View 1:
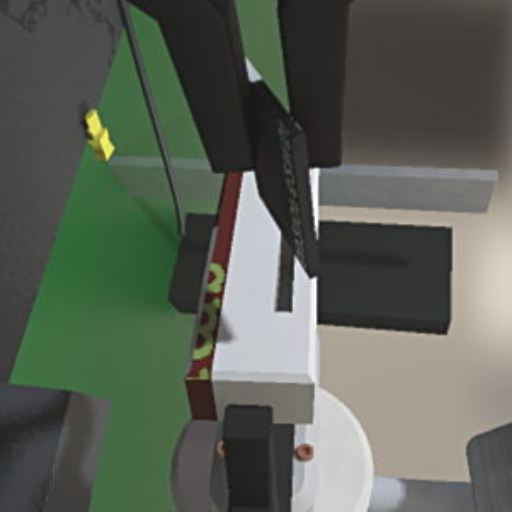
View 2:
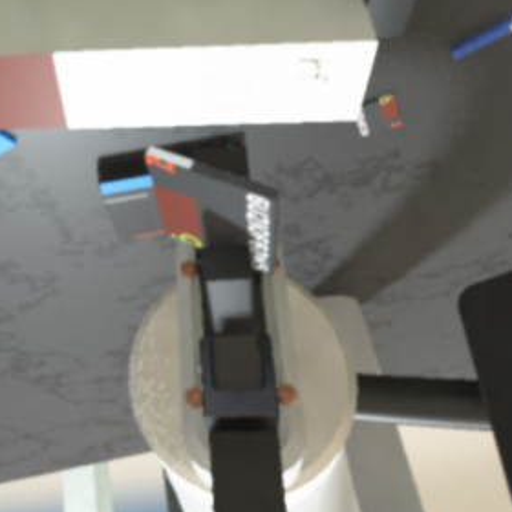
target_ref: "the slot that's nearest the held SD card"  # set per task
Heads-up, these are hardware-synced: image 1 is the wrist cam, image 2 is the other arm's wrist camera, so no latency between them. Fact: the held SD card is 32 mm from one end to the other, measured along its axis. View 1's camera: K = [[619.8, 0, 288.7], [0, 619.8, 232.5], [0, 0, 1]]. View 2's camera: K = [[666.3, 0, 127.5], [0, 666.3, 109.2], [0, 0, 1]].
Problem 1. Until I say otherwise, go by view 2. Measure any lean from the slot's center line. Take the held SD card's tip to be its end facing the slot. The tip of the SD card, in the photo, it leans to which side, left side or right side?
left
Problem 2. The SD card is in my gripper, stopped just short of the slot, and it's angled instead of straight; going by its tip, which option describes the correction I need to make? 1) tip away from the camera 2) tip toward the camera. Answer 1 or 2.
1
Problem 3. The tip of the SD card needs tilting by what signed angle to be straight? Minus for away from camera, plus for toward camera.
-5.8°
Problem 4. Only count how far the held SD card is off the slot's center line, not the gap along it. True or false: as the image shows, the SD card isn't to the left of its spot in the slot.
True
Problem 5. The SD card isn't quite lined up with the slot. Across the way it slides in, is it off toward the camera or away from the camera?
toward
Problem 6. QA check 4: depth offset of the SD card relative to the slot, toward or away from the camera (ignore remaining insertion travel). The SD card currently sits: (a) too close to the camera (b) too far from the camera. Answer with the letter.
a
